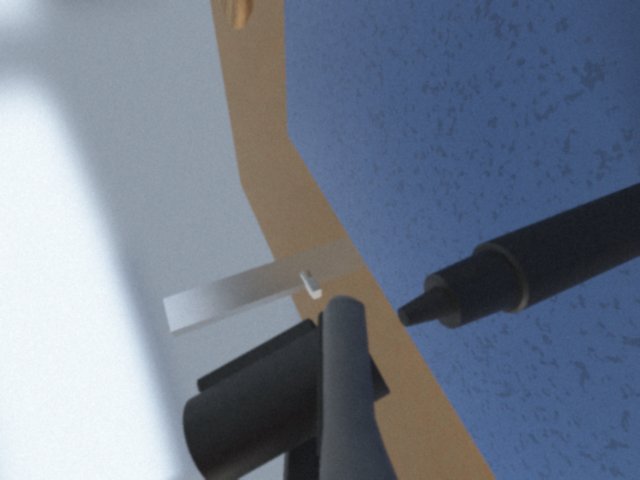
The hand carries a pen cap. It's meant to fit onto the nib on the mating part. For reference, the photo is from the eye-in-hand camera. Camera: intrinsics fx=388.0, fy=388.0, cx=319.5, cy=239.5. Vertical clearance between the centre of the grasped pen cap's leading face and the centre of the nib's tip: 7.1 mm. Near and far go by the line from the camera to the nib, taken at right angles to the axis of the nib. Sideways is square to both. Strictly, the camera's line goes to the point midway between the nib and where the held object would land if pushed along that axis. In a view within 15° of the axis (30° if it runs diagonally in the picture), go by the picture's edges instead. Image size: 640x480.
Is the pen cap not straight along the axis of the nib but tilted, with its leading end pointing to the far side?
no
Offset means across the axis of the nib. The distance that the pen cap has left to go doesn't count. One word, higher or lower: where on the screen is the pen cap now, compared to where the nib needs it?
lower
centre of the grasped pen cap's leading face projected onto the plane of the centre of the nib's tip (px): (402, 335)
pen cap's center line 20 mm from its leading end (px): (266, 407)
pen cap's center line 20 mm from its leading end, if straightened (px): (257, 399)
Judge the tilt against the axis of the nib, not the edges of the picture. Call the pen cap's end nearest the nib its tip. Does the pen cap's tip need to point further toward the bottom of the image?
Yes
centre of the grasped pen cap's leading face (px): (368, 350)
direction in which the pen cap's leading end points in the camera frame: [0.87, -0.48, 0.02]
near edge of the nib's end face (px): (406, 315)
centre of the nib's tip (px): (402, 317)
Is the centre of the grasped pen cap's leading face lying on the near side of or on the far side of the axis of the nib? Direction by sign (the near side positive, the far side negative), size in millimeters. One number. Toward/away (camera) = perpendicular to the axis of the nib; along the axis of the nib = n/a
-3.3
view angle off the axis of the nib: 67°
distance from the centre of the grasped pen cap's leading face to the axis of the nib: 4.3 mm
